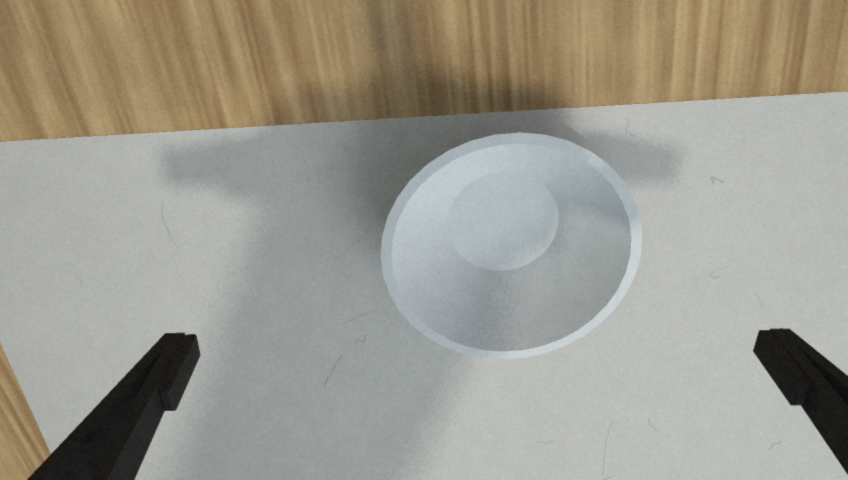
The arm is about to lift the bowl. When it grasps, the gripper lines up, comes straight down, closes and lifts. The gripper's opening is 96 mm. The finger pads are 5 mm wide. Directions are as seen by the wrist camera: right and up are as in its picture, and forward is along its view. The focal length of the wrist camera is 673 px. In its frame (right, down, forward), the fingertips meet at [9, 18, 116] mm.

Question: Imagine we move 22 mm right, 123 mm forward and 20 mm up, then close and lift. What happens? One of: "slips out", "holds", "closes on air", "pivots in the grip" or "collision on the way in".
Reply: holds

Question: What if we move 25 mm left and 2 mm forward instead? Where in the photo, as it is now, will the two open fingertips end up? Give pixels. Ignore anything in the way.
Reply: [63, 341] and [609, 337]

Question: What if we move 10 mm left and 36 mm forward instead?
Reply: [208, 319] and [632, 316]

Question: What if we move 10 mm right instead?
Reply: [259, 343] and [814, 339]

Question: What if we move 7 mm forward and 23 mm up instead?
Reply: [212, 209] and [735, 206]
